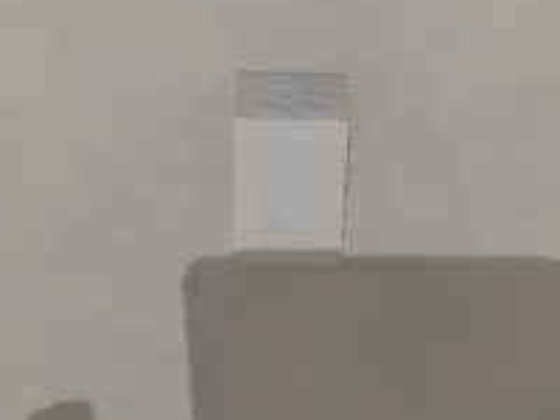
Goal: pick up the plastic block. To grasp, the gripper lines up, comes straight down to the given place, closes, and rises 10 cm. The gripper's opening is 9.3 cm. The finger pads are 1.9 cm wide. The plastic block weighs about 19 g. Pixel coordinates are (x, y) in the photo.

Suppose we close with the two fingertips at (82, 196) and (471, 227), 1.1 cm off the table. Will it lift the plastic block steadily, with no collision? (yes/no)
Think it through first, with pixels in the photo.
Way in: clear.
The fingers overlap it by 1.1 cm from their tips.
Width at the pads: 2.4 cm
Once gripped, the pads press on it head-on.
Weight: about 19 g
Center of mass: (289, 168), 1.3 cm horizontally from the middle of where it's gripped
The pads can hold that.
Answer: yes
